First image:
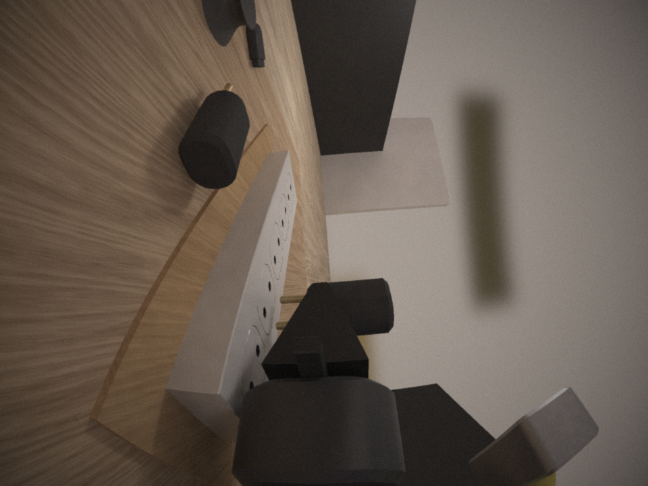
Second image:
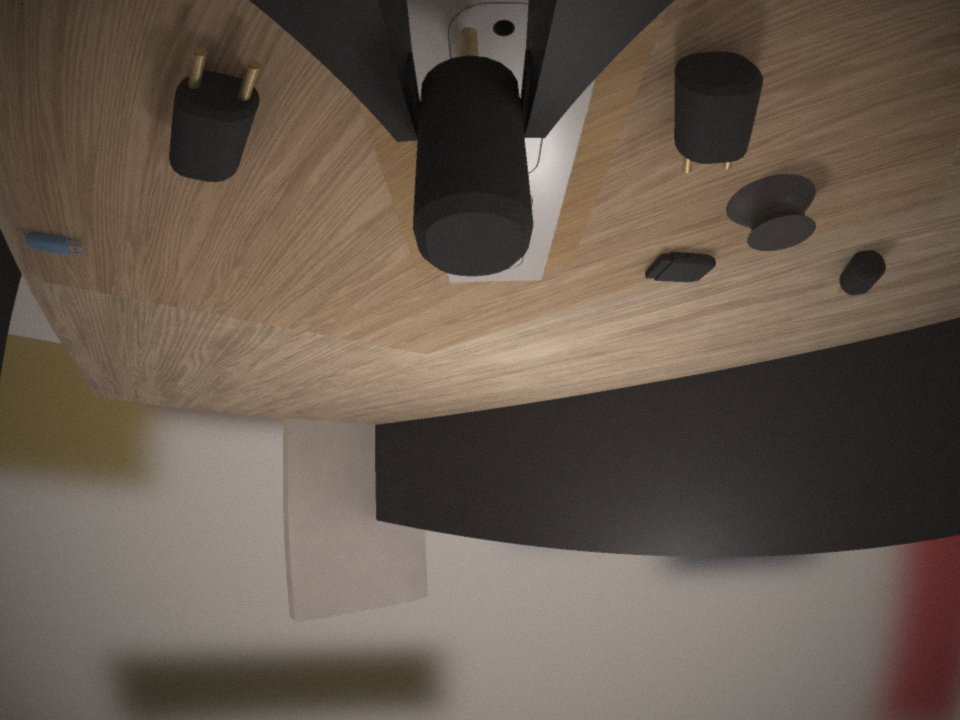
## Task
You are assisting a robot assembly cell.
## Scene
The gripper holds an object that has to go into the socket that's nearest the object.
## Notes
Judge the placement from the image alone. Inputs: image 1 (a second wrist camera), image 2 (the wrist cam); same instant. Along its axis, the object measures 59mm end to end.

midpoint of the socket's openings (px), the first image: (267, 299)
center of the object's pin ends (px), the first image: (278, 312)
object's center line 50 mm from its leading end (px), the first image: (372, 306)
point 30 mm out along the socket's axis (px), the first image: (324, 295)
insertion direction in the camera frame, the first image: [-0.99, 0.08, 0.06]
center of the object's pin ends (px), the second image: (469, 60)
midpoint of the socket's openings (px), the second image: (503, 54)
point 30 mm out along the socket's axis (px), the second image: (510, 128)
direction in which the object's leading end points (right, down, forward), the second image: [-0.03, -0.97, 0.23]
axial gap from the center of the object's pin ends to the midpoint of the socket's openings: 4.3 mm
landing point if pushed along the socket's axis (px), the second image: (469, 51)
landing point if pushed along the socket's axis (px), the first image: (270, 312)
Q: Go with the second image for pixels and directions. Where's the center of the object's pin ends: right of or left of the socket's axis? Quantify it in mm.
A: left, 9.2 mm
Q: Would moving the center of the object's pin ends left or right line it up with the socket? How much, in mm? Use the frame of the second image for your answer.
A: right, 9.2 mm
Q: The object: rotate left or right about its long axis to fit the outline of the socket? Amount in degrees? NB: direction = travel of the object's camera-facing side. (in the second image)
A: left, 1°
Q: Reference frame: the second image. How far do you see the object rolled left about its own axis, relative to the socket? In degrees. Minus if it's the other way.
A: -1
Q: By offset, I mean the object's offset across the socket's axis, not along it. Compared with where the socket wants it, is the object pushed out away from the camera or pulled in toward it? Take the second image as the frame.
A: Pulled in
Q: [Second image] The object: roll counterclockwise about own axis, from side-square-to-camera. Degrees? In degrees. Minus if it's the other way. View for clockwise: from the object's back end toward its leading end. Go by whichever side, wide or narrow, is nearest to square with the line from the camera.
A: 0
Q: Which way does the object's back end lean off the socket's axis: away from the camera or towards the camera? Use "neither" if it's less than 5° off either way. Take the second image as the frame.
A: neither
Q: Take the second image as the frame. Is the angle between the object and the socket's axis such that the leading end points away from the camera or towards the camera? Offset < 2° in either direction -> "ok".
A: ok
